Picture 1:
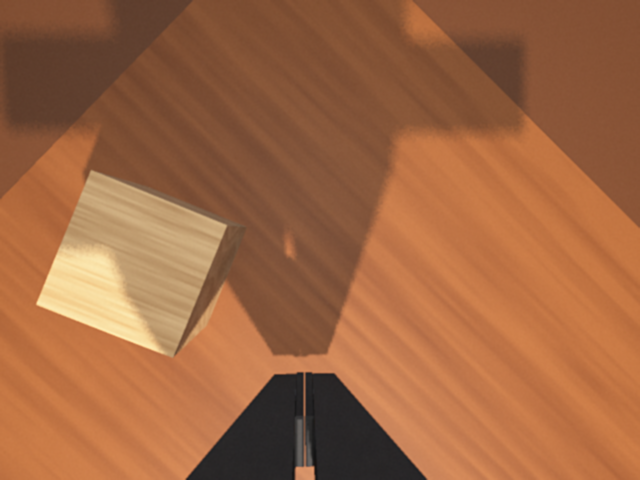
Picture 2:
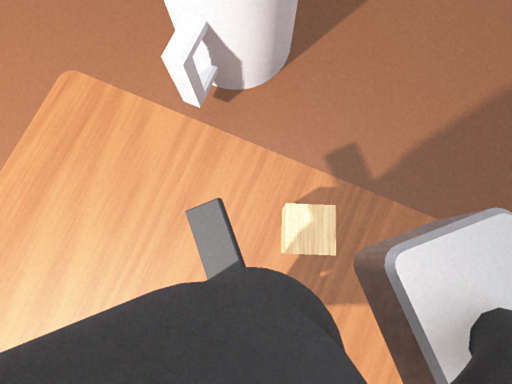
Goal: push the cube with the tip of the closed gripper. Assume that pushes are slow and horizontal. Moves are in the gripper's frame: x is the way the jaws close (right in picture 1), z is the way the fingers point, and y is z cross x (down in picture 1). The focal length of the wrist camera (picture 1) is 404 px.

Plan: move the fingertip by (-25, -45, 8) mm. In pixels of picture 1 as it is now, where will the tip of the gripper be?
(199, 204)

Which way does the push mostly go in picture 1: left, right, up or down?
up

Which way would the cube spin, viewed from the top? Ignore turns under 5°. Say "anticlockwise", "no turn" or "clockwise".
anticlockwise
